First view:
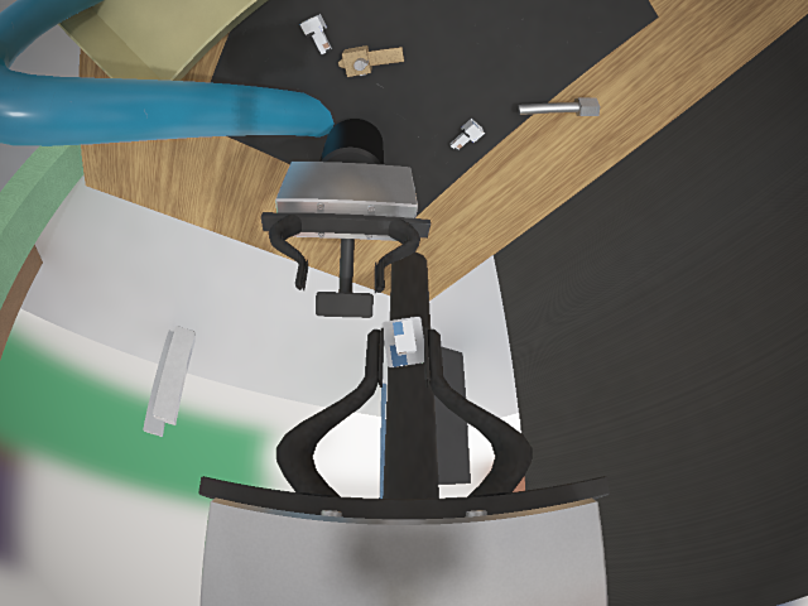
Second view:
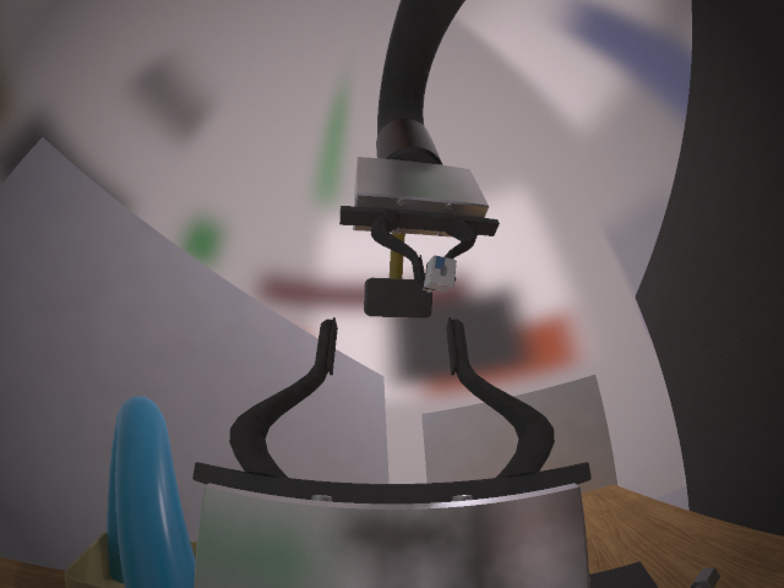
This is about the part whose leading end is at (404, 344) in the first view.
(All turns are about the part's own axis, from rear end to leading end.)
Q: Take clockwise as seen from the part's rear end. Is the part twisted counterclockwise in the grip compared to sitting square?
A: Yes
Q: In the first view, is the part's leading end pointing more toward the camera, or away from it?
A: Away
